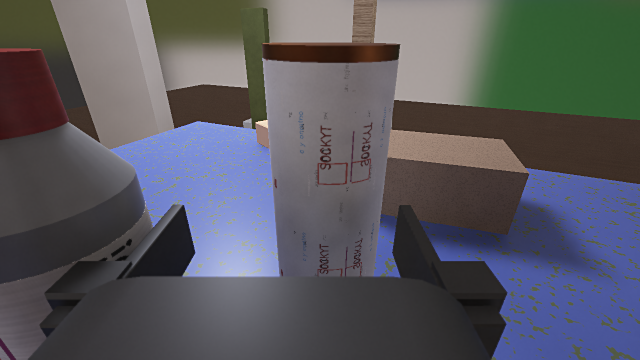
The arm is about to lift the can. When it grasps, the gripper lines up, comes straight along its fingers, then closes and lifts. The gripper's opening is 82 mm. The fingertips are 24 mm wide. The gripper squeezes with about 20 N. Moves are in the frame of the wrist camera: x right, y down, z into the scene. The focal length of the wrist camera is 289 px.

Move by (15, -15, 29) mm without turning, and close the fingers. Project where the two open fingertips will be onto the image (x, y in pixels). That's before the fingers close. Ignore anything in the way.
(246, 190) and (410, 191)

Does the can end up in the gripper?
Yes.
